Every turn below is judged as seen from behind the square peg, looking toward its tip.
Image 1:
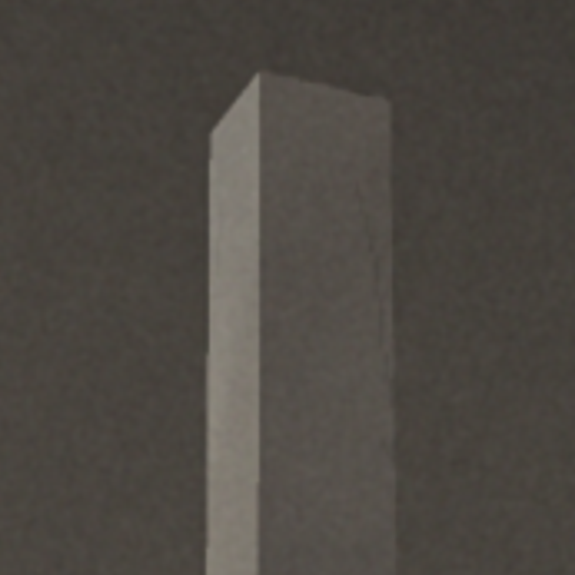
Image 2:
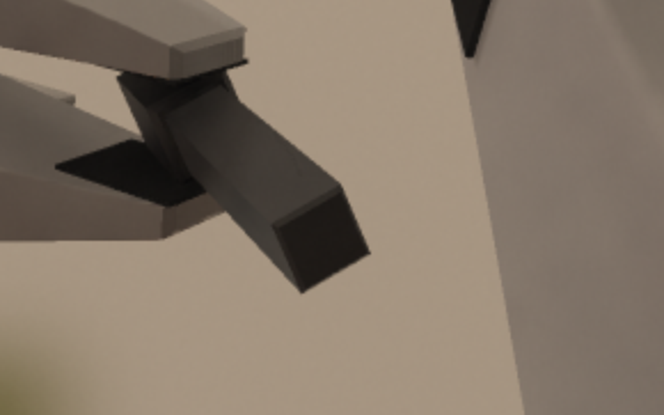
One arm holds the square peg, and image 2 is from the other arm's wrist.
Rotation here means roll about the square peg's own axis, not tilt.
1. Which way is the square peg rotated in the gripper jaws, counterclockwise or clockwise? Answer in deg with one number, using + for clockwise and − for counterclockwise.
+27
